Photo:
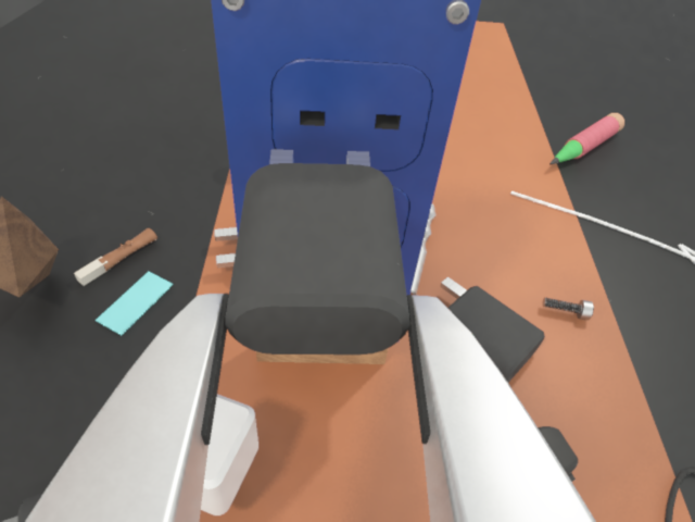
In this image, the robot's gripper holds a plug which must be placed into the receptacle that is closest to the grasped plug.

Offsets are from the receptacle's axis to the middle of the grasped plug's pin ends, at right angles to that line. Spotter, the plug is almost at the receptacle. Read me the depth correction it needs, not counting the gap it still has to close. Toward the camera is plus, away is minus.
+7.3 mm

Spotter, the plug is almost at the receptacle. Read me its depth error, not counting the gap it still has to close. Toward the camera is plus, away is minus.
-7.3 mm

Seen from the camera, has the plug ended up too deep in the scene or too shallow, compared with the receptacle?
Too deep

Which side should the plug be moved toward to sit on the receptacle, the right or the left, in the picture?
right

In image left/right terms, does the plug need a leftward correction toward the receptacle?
No
